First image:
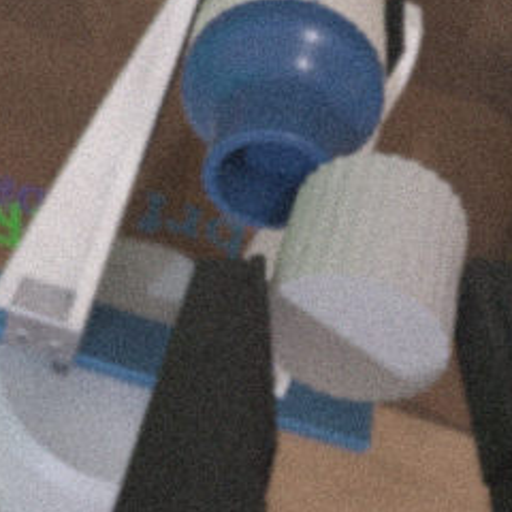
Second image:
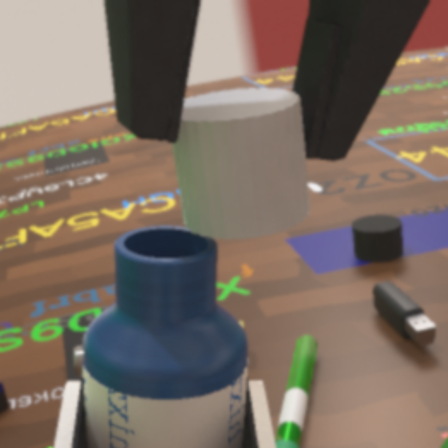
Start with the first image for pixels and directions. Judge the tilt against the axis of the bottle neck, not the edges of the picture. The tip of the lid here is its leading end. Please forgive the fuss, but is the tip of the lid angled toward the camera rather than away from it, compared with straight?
No
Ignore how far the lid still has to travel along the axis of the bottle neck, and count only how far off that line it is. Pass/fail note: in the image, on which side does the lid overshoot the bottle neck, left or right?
Right
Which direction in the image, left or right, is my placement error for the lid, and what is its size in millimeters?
Right, 14 mm
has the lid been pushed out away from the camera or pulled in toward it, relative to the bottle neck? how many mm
pushed out away from the camera, 1 mm
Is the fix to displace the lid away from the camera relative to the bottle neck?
No
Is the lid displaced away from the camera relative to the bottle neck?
Yes
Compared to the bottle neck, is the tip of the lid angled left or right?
Right.
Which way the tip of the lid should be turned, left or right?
It should be turned to the left.
